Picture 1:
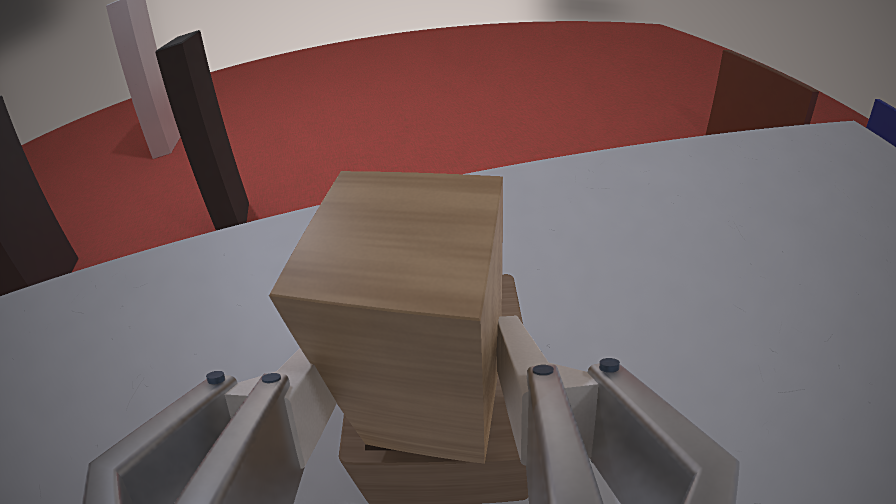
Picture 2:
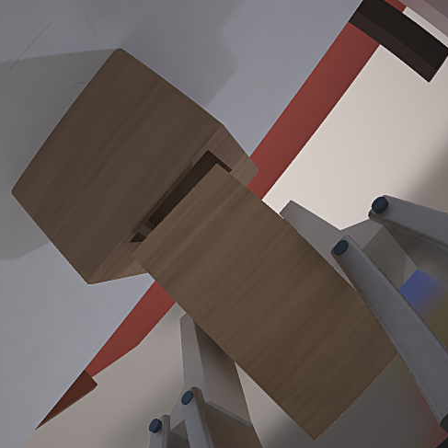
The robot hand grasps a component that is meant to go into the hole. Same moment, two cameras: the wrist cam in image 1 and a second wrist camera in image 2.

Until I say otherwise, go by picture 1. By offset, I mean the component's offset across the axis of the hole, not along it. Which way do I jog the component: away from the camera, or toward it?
away
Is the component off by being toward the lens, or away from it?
Toward the lens, 6.6 mm.
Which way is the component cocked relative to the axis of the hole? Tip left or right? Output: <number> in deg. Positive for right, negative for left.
3
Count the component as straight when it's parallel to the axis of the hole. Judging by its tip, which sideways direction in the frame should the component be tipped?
Left
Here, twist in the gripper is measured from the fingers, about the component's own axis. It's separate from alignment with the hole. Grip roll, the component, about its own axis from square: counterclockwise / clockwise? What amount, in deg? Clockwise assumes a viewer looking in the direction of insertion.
Clockwise, 12°
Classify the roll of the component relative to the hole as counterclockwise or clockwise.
Clockwise
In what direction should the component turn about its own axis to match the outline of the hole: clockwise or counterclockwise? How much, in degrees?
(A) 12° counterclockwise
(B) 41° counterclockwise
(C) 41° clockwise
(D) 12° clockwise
A
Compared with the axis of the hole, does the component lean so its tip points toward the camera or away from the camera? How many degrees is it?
Away, 5°
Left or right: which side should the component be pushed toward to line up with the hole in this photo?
left
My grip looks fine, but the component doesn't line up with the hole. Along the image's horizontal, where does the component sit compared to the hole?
To the right of it.
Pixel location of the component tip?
[435, 401]
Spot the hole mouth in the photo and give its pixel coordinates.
[423, 400]
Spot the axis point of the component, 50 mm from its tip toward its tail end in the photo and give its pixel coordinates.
[417, 328]
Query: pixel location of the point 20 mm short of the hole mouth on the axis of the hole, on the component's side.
[419, 372]
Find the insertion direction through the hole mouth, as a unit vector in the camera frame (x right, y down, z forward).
[0.05, 0.77, 0.64]
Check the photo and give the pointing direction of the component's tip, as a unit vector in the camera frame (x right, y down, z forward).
[0.08, 0.70, 0.71]
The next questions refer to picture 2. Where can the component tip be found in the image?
[187, 224]
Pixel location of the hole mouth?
[186, 202]
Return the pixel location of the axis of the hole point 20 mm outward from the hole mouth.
[220, 234]
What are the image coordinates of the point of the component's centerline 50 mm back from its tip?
[280, 311]
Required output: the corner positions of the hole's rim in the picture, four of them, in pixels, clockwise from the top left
[207, 149], [232, 169], [169, 241], [129, 242]
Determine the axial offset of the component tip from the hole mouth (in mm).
8.2 mm
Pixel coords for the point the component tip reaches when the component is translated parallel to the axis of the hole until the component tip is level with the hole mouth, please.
[173, 210]
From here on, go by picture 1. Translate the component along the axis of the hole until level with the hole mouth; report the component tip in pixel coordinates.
[436, 412]
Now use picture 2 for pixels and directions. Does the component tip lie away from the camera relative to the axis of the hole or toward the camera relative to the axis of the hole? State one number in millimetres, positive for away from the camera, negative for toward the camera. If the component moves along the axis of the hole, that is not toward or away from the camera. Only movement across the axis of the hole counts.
-5.1
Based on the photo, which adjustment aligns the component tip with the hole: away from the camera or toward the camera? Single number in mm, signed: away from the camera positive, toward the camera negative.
5.1
